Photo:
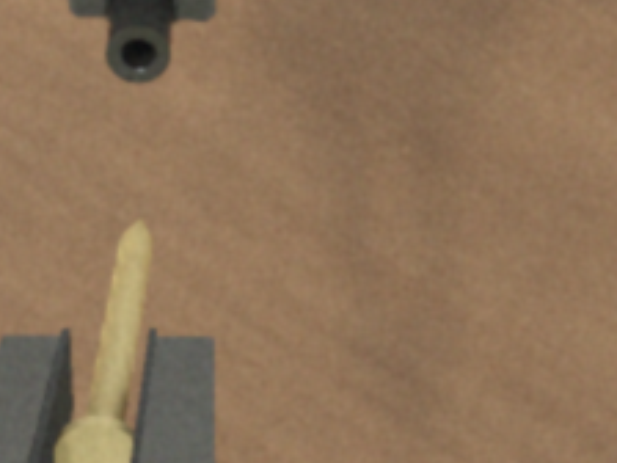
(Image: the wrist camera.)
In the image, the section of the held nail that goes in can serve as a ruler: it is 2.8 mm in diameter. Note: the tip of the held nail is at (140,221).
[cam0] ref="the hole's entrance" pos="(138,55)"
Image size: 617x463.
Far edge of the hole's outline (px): (136,70)
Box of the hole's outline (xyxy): [120, 39, 155, 70]
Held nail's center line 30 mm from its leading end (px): (105,416)
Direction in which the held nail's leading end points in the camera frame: [0.02, -0.38, 0.93]
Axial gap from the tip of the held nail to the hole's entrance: 0.0274 m
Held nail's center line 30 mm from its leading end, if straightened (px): (124,461)
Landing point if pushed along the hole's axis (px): (150,69)
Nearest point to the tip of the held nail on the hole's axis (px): (126,205)
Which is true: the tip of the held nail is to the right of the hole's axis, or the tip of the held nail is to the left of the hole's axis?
Right
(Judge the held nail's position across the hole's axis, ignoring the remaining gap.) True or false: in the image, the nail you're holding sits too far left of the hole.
False
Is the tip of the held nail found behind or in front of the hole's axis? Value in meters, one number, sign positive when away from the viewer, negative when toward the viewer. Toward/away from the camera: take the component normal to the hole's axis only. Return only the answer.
0.0016
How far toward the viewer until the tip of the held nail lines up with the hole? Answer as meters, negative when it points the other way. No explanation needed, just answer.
0.0016
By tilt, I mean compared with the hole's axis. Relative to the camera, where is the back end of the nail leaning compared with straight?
Toward the camera
